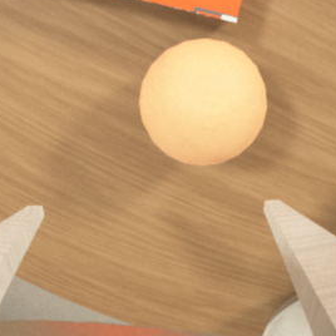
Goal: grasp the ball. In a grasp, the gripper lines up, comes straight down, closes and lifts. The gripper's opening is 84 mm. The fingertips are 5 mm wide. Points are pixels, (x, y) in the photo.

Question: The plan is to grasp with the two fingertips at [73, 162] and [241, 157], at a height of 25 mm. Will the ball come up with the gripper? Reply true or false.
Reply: false
